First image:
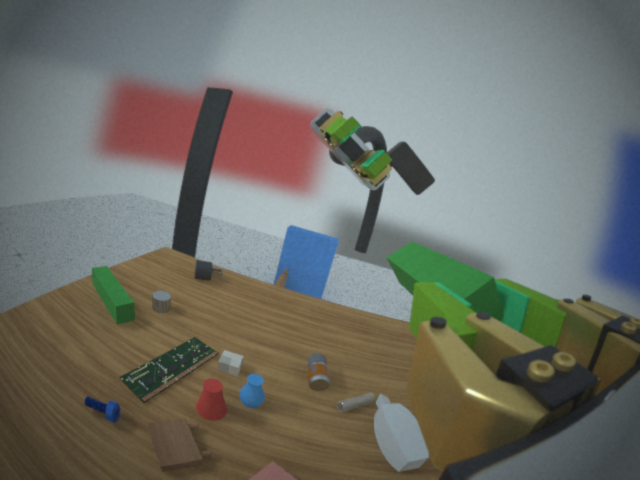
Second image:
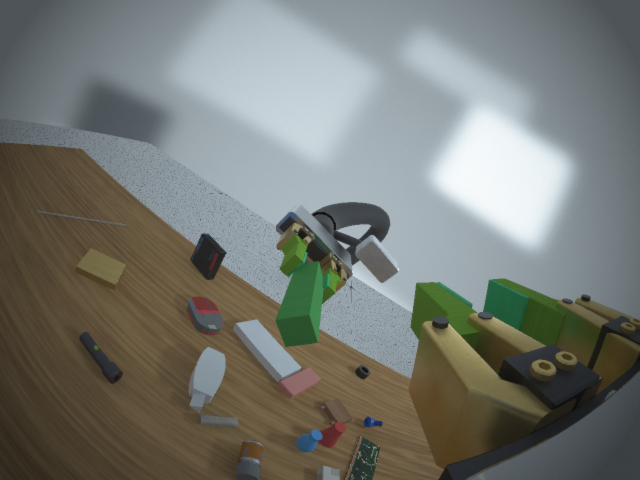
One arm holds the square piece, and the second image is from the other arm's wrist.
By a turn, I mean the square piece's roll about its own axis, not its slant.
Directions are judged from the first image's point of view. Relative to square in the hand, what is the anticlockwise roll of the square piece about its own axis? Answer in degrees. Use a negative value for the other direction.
31
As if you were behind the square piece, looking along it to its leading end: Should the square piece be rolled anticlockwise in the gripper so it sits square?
no
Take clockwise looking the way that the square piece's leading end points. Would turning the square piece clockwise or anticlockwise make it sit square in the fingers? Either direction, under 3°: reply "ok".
clockwise
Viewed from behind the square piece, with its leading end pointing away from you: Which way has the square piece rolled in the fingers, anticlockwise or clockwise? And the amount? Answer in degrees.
31° anticlockwise
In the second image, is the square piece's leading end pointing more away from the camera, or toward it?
toward
